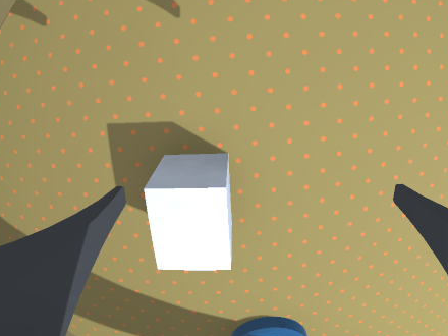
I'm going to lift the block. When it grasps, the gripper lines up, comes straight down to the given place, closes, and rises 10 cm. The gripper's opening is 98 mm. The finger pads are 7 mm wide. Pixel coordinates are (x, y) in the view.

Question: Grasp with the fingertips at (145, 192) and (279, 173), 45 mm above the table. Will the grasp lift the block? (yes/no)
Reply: yes
